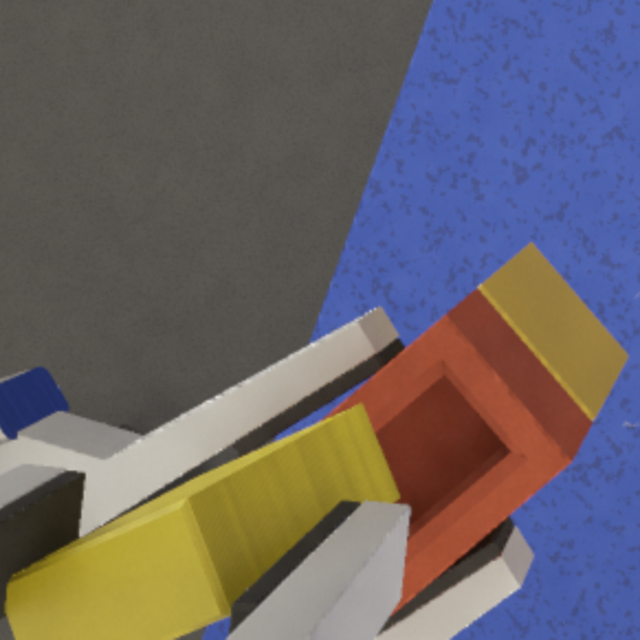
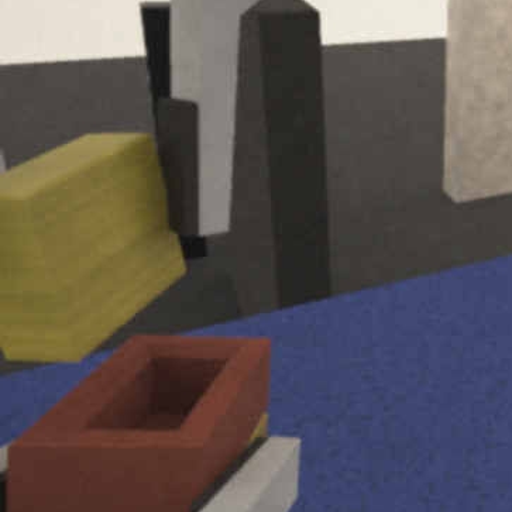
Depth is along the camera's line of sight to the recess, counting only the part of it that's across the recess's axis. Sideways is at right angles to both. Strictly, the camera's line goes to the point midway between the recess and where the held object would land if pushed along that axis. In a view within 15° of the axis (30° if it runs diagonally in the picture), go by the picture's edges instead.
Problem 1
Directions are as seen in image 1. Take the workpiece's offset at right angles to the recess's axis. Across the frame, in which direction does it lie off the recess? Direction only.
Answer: left

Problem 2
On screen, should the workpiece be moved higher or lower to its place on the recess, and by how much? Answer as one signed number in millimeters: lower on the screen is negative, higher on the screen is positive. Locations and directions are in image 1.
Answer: -5.6 mm

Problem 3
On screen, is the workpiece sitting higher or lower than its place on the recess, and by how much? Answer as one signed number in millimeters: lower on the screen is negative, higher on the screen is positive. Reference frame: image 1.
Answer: +5.6 mm

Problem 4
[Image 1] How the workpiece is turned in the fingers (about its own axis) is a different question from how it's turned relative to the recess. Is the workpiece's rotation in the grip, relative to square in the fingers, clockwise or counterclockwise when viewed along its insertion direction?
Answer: Counterclockwise

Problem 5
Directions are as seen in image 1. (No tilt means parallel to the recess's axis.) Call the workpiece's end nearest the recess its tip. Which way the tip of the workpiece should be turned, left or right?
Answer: It should be turned to the left.

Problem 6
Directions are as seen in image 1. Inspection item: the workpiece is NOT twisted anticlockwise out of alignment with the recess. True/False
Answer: True

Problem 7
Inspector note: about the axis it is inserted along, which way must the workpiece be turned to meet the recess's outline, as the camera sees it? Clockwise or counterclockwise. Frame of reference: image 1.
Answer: counterclockwise
